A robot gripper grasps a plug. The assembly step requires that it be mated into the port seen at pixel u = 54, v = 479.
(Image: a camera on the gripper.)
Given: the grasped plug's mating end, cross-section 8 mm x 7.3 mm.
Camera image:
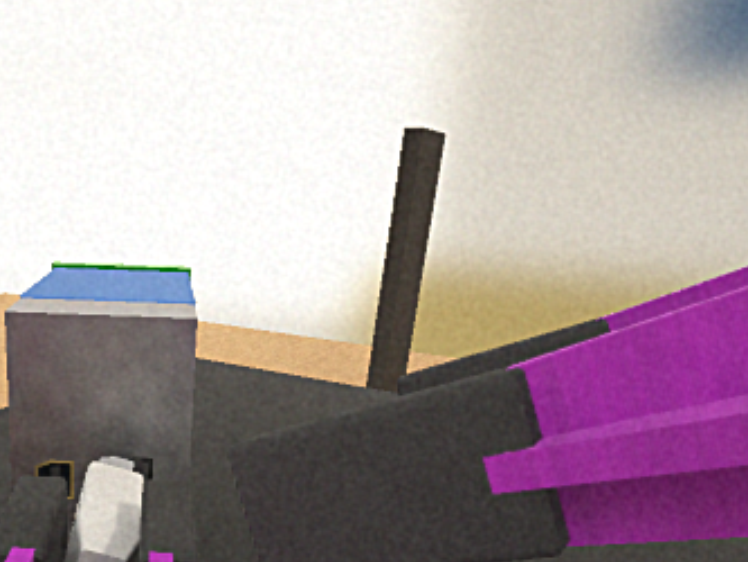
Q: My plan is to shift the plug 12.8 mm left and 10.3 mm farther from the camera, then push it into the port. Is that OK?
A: No. Roll the plug 14.4 degrees counterclockwise, as seen from its back end. Then make that move, and push it straight in.
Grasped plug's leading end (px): (113, 473)
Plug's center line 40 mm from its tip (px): (101, 555)
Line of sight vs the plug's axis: 21.6 degrees
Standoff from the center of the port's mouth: 11.8 mm
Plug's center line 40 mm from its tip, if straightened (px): (99, 554)
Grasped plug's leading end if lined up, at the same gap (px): (47, 498)
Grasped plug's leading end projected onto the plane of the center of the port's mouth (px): (116, 455)
